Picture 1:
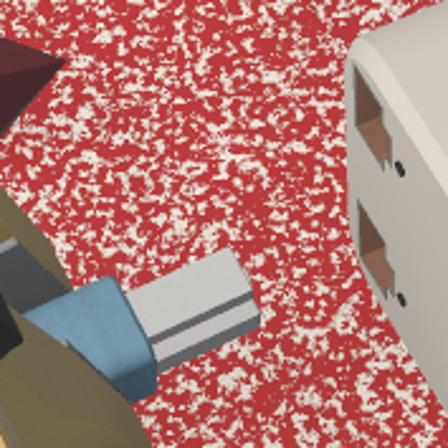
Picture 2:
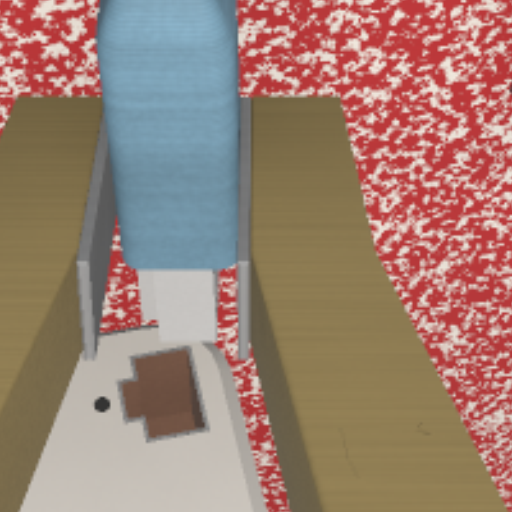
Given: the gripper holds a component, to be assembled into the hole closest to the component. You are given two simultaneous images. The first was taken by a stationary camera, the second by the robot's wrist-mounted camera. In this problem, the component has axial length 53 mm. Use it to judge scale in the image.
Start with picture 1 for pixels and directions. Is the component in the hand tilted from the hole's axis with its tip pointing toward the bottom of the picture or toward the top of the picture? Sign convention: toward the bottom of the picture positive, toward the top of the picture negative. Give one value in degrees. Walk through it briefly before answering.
Tip at x=241, y=284
20 mm back along its center line: x=100, y=349
If it were straight, that would be at x=99, y=345
The difference has a component of 4.2 px toward the bottom of the picture
At about 7.93 px/mm, that's 4.2 / 7.93 = 0.5 mm
Its tail end leans asin(0.5 / 20) = 1° that way, so its tip points toward the top of the picture
=> -1

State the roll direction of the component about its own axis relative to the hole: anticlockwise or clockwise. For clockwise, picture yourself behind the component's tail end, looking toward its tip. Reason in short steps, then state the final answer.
Across its tip, its midline runs from x=226, y=255 to x=257, y=312
Matched to the hole, that would run from x=226, y=258 to x=257, y=309
So it's rolled about 12° clockwise
=> clockwise

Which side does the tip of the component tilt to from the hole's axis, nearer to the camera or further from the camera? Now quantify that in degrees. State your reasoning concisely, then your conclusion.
If it were straight, the component would be seen about 78° from end-on
It's seen about 80° from end-on
Its tail end leans 80 - 78 = 2° further from the camera, so its tip points nearer to the camera
=> nearer, 2°

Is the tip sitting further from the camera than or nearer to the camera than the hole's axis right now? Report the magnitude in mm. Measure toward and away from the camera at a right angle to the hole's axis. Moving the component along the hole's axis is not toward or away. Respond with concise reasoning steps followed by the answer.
Picture 1: tip at x=241, y=284, hole at x=372, y=249
Picture 2: tip at x=190, y=303, hole at x=168, y=392
Let g be the gap along the axis, d the offset away from picture 1's camera, and s the offset downward in picture 1
s ≈ -2.6 mm
In picture 1 it looks 17.0 mm out along the axis: 0.97 g + 0.25 d = 17.0
In picture 2 it looks 10.1 mm out along the axis: 0.54 g + 0.76 d + 0.37 s = 10.1
Solving: g = 16.9 mm, d = 2.6 mm
=> further, 2.6 mm
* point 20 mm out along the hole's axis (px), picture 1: x=231, y=310
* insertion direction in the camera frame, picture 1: [0.89, -0.40, 0.22]
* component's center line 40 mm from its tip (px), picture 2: x=171, y=52
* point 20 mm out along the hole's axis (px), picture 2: x=160, y=299
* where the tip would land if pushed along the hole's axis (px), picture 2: x=195, y=381
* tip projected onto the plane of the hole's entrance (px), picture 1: x=360, y=233

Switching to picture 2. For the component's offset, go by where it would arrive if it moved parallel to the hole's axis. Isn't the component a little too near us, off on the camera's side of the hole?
No
